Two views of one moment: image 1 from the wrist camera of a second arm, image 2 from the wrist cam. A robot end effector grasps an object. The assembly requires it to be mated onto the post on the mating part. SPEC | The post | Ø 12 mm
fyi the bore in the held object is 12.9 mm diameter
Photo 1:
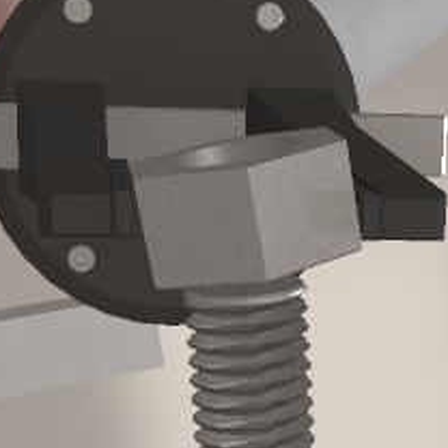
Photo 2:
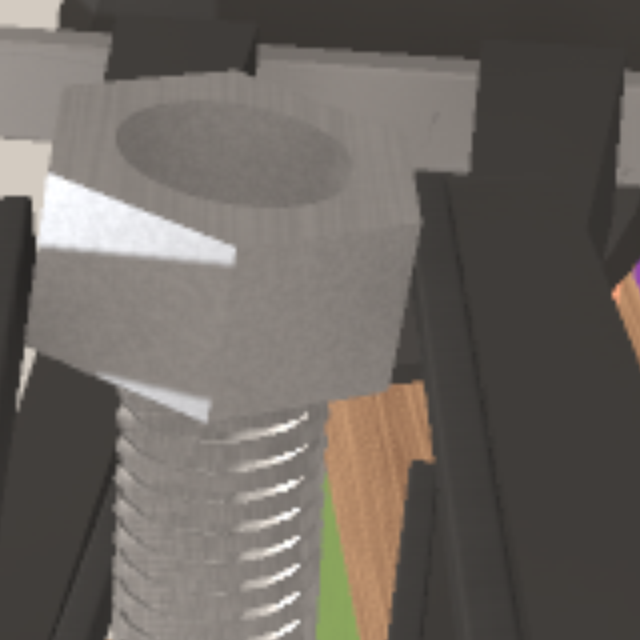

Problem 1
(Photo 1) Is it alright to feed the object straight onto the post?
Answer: Not yet. Tilt the object's tail end 6° to the right, pivoting on its leading end. Move the object 1.0 mm to the left and 0.8 mm nearer to the camera. Then push it straight on.
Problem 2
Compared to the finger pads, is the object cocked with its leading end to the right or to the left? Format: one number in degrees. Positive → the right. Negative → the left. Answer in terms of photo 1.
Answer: 11
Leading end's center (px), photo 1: (253, 258)
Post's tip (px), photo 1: (244, 283)
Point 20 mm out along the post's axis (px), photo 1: (230, 67)
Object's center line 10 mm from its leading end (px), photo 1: (234, 154)
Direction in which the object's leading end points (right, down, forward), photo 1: [0.16, 0.93, 0.33]
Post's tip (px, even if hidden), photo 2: (225, 350)
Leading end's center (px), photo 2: (207, 320)
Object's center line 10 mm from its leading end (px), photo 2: (235, 155)
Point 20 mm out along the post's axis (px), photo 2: (238, 14)
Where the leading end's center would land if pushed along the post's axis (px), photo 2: (206, 356)
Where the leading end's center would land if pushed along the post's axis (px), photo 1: (254, 281)
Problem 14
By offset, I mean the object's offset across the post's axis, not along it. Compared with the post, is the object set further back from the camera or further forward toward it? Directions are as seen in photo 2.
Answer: Further forward
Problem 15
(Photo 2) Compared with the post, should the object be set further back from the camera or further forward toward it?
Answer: Further back
